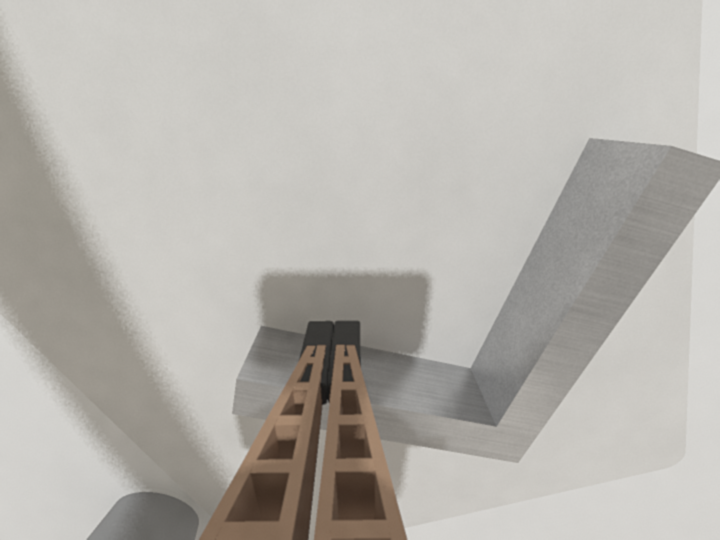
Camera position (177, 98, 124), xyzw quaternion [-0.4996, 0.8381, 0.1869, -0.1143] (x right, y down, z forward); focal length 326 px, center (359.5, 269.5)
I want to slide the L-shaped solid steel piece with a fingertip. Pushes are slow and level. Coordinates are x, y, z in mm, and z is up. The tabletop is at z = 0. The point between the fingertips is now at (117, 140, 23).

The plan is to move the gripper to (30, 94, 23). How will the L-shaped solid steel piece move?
It slides, and turns counterclockwise by about 15° (seen from above).

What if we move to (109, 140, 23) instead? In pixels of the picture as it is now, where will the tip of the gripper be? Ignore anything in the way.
(344, 344)
